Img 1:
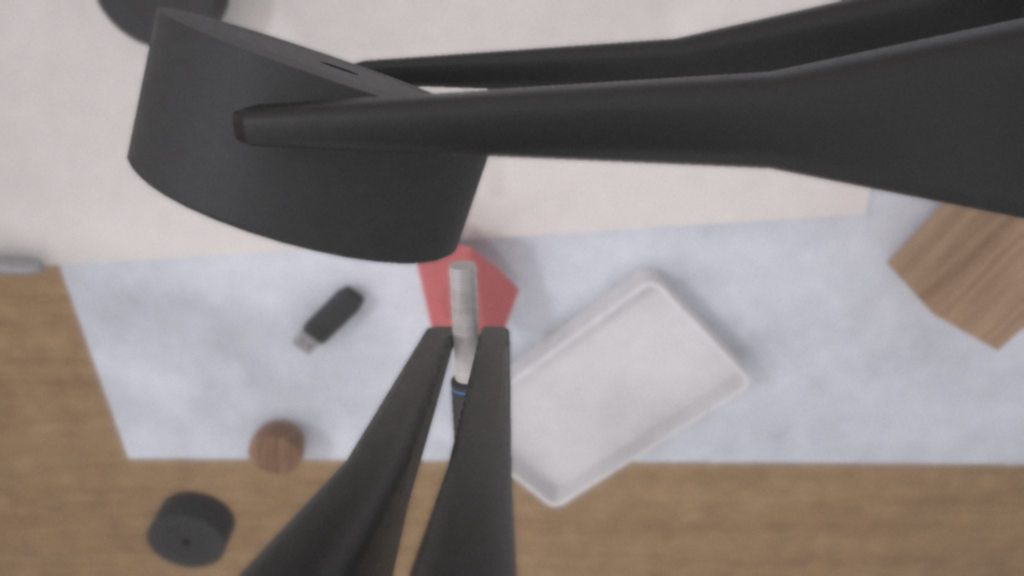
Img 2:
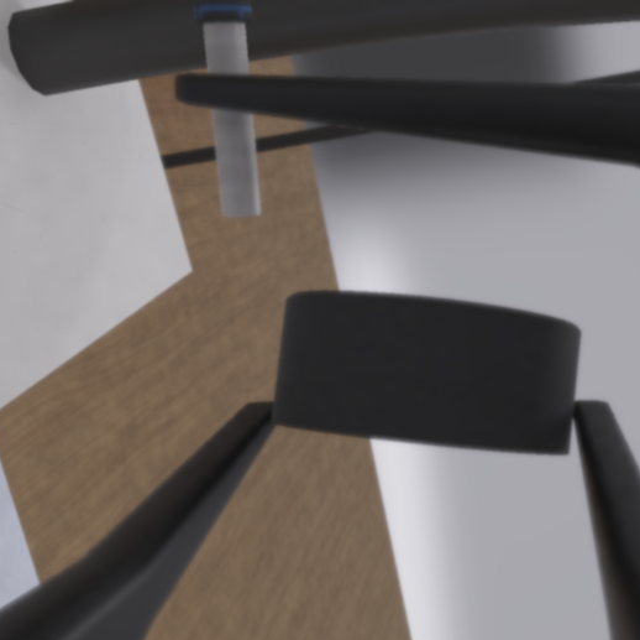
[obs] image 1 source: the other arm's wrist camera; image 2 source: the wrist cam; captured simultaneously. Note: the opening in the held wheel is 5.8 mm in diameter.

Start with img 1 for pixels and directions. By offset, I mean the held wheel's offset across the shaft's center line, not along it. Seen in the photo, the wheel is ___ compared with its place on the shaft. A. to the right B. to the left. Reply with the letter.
B

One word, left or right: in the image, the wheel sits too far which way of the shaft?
left

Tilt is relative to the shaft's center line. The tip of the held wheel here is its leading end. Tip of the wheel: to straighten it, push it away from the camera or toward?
Away

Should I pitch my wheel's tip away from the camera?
Yes.

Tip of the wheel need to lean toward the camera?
No

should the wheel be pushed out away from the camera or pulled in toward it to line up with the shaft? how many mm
pushed out away from the camera, 19.8 mm

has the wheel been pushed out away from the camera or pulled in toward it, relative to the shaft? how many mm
pulled in toward the camera, 19.8 mm

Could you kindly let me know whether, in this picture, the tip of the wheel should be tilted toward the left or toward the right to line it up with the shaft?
The tip should be tilted toward the right.
